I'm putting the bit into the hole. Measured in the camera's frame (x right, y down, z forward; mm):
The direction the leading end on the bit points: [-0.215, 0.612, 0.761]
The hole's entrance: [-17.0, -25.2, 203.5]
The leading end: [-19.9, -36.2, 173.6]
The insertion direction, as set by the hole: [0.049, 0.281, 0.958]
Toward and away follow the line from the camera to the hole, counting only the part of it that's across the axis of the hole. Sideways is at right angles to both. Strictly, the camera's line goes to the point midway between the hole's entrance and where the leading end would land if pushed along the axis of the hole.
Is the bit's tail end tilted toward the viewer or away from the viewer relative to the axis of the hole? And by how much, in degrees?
away, 17°

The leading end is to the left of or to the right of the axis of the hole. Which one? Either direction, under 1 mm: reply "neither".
neither

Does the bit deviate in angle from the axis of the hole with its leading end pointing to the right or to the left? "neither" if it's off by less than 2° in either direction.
left

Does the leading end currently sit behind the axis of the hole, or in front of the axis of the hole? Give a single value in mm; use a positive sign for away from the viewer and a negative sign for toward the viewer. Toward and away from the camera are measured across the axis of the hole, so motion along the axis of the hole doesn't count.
2.5
